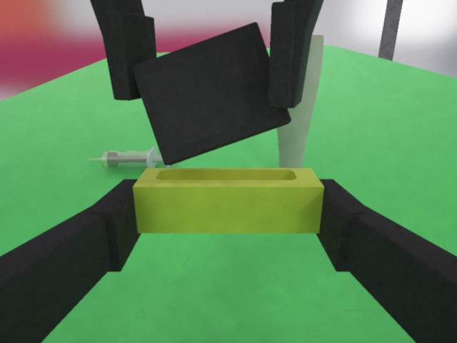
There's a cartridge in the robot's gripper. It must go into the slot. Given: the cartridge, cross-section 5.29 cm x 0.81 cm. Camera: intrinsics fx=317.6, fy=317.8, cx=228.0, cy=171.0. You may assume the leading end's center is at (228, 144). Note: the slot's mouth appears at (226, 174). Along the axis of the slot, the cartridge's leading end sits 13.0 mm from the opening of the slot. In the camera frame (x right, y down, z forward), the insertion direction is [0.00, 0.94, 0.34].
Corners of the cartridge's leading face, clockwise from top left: (165, 165), (290, 121), (288, 124), (169, 165)
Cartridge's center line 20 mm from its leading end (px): (211, 97)
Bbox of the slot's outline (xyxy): [157, 169, 295, 180]
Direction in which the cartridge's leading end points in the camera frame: [0.33, 0.94, -0.02]
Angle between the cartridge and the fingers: 28°
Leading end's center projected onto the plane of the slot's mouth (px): (228, 174)
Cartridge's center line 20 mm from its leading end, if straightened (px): (228, 93)
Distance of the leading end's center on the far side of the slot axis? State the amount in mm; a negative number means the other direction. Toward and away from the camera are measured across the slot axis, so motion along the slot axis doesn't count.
0.0
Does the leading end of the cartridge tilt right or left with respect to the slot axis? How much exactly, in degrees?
19° right
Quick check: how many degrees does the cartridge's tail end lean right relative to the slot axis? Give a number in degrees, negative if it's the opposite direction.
-19
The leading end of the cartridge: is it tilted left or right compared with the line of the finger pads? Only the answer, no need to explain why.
Right
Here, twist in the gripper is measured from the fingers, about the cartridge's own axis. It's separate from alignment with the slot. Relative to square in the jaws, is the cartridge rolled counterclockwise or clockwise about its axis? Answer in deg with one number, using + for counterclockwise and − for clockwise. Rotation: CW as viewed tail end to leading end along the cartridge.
18
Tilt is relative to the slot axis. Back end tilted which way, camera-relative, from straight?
Away from the camera.
